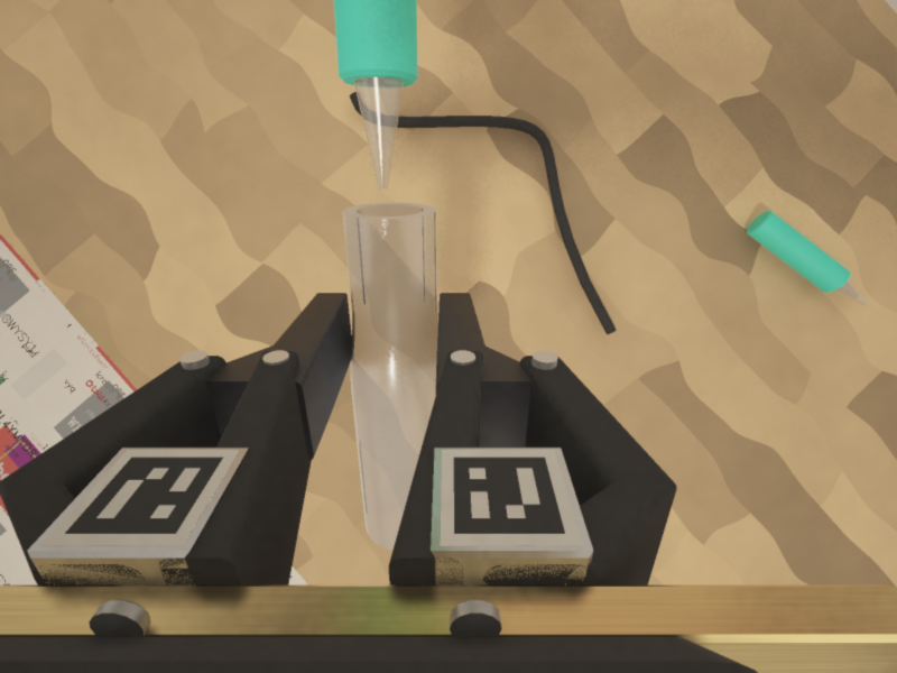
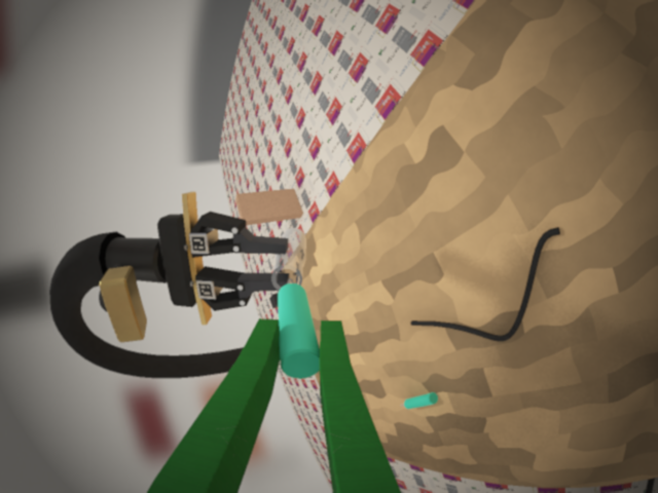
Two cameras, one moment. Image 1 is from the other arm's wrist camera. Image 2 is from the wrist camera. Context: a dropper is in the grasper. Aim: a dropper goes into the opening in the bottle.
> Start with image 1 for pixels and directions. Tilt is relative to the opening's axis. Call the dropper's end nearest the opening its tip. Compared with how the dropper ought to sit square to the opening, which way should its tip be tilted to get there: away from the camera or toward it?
Away from the camera
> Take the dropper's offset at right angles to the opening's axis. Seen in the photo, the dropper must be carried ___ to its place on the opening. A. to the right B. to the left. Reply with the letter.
A
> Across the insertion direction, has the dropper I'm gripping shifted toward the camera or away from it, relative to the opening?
It has shifted away from the camera.
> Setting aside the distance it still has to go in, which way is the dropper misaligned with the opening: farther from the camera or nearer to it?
Farther
